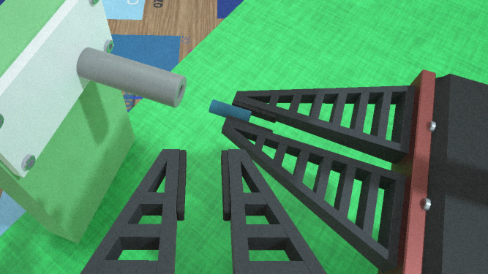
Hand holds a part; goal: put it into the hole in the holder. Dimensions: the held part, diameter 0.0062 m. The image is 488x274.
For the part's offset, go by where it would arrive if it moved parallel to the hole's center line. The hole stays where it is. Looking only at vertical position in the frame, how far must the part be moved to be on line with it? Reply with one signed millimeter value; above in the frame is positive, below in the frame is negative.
+2 mm
